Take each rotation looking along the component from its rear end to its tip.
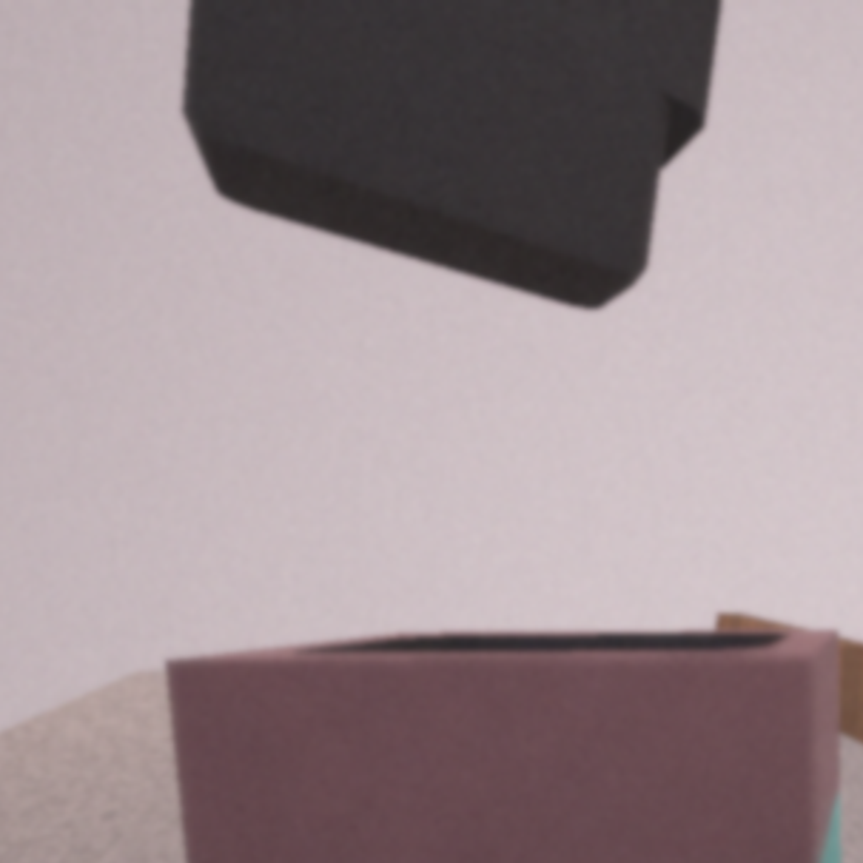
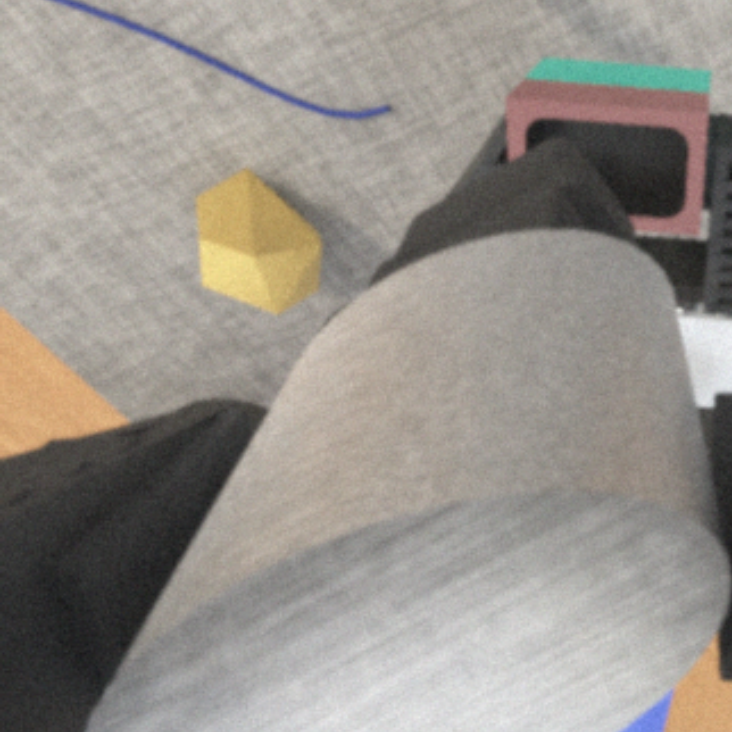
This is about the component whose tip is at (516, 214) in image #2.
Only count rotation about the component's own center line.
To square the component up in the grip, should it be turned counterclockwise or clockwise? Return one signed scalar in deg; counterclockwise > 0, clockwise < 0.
-25.6
